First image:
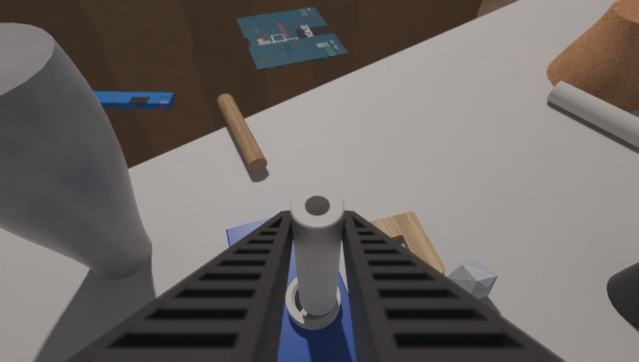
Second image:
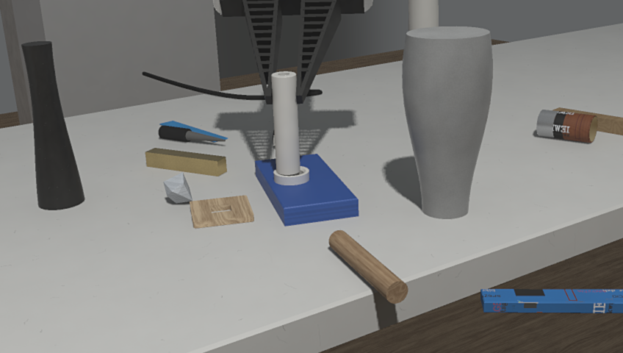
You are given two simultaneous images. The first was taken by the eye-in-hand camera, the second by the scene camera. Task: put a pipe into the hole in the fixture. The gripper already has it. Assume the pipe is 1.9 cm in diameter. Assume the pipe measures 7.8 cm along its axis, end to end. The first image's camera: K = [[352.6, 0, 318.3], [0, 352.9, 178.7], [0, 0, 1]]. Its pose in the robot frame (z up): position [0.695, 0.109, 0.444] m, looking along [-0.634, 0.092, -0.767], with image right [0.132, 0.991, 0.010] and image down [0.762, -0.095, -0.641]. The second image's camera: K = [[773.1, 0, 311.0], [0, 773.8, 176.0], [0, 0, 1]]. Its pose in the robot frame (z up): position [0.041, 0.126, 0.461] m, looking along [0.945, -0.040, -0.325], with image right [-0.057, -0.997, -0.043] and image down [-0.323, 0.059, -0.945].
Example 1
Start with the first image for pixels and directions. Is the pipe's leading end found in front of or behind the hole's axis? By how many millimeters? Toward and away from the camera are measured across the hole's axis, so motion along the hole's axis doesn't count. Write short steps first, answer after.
The first image: tip at (317,297), hole at (313,297)
The second image: tip at (288,170), hole at (291,171)
Let g be the gap along the axis, d the offset away from the first image's camera, and s the offset to the right in the first image
s ≈ 2.4 mm
In the first image it looks 0.0 mm out along the axis: 0.36 g + 0.93 d - 0.02 s = 0.0
In the second image it looks 0.5 mm out along the axis: 0.95 g - 0.32 d + 0.04 s = 0.5
Solving: g = 0.4 mm, d = -0.1 mm
So: In front, 0.1 mm

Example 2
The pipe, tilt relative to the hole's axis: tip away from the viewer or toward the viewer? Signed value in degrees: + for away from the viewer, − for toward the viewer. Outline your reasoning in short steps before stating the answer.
If it were straight, the pipe would be seen about 21° from end-on
It's seen about 23° from end-on
Its back end leans 23 - 21 = 2° away from the viewer, so its tip points toward the viewer
So: -2
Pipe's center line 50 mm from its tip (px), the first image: (317,247)
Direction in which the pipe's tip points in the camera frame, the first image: [0.00, 0.66, 0.75]
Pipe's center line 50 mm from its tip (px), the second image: (285,110)
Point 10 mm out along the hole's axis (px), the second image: (290,159)
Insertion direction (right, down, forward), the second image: [0.04, 0.94, 0.33]
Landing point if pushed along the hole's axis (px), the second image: (288,171)
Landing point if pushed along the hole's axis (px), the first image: (317,297)

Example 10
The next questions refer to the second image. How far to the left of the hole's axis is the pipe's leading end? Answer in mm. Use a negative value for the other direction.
2.4

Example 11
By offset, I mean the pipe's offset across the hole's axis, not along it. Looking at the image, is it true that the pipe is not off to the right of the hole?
Yes
